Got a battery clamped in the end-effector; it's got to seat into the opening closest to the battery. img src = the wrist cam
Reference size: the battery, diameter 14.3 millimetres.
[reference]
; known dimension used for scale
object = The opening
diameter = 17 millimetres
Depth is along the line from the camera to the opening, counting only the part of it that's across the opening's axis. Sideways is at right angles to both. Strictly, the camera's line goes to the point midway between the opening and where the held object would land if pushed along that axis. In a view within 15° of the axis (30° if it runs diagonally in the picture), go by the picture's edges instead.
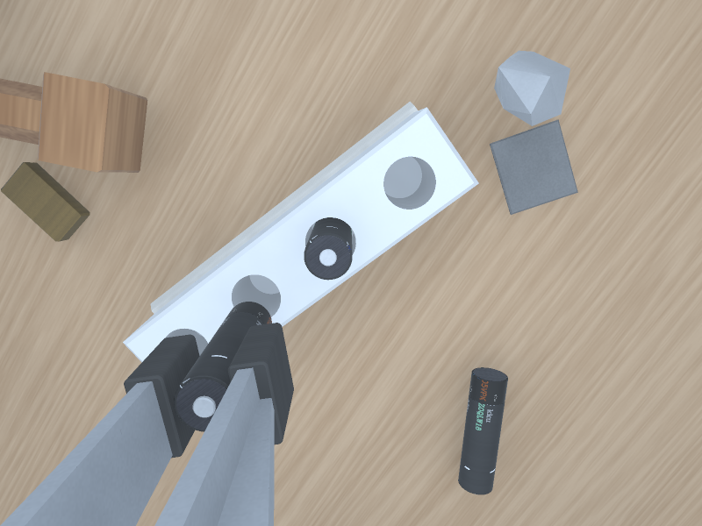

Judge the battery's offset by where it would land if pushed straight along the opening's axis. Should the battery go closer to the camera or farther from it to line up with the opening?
Closer

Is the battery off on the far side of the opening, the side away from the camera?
Yes
